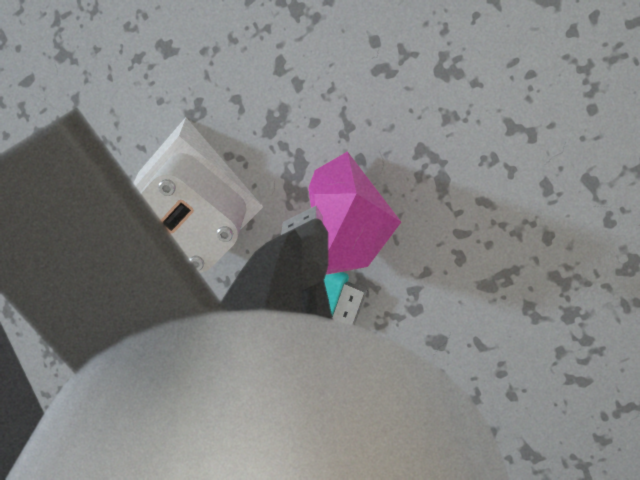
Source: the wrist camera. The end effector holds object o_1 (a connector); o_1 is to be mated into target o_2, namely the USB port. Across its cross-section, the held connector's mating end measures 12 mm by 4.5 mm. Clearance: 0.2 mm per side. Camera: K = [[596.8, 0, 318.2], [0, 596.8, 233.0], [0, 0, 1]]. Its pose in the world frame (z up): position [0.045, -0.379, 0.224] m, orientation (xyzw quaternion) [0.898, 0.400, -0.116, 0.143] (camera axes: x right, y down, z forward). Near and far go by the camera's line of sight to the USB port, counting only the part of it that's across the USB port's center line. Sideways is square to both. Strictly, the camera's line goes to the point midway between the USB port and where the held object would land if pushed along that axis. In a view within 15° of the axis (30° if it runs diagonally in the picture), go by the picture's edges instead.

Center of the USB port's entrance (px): [176, 216]
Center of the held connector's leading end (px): [302, 219]
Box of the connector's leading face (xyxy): [282, 204, 323, 233]
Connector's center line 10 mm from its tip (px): [301, 233]
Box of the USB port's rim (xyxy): [161, 201, 191, 231]
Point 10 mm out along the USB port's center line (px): [169, 228]
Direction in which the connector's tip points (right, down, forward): [0.02, -0.45, 0.89]
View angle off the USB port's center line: 29 degrees
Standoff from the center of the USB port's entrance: 33.3 mm
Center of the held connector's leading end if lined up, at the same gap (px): [151, 261]
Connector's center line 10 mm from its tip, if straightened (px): [301, 233]
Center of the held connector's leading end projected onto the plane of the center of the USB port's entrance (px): [308, 179]

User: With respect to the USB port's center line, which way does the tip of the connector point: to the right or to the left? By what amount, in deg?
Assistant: Left, 1 degree

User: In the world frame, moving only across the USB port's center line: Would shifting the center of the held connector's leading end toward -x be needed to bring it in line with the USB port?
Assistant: Yes

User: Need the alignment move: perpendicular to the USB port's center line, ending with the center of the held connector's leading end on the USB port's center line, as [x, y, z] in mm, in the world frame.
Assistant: [-23.0, -45.3, 10.2]

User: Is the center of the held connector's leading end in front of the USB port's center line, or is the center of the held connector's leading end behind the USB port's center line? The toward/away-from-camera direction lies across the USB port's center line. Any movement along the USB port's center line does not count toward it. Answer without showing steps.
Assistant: In front

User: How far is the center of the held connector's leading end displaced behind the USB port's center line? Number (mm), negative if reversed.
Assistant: -32.8

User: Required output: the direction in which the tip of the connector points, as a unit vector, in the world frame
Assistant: [-0.41, -0.01, -0.91]

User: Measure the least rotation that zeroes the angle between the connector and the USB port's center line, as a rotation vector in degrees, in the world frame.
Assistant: [1, 0, 0]

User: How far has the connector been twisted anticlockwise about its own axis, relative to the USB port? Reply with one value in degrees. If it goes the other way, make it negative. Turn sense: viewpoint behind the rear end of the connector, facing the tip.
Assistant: -18

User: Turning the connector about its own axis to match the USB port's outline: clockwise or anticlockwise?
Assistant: Anticlockwise

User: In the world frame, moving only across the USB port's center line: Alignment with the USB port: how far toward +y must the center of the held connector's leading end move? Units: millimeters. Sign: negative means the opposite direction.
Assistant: -45.3
